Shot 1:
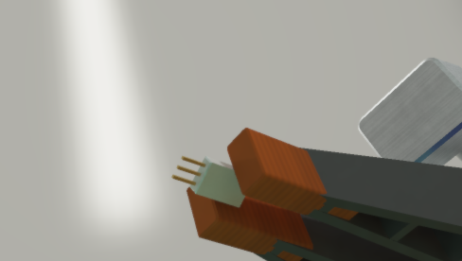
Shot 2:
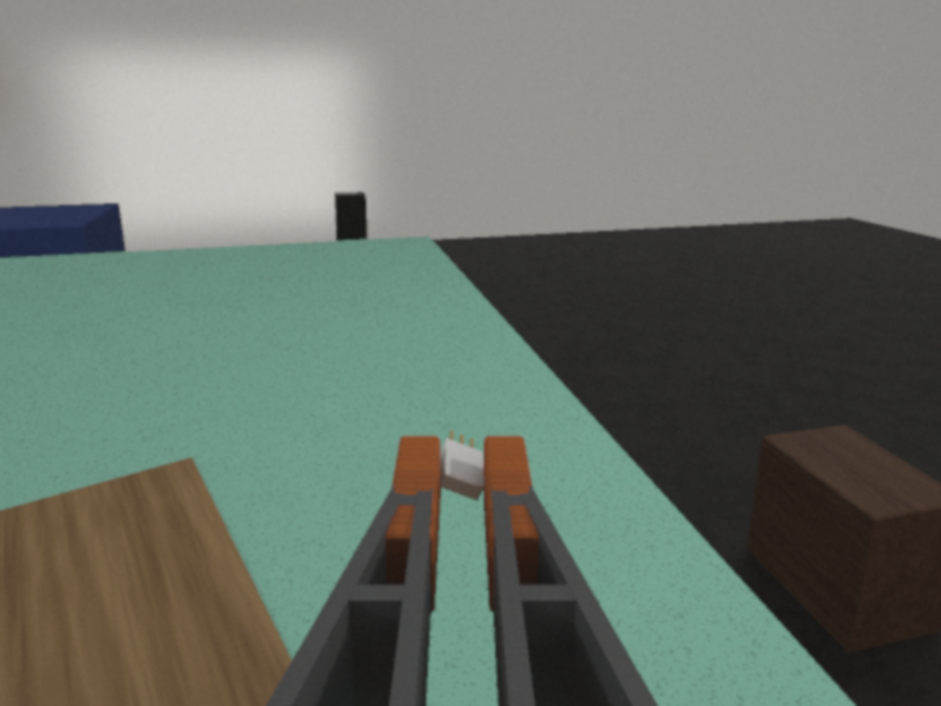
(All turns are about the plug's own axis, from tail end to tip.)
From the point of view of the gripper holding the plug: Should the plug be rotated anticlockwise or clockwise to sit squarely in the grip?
Anticlockwise
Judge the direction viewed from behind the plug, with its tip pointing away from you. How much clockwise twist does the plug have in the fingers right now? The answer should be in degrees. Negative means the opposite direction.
23
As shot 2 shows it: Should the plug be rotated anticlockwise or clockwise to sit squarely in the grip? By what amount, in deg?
Anticlockwise, 23°
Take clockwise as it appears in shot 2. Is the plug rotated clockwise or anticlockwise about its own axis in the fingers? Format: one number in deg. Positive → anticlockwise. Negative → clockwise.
-23
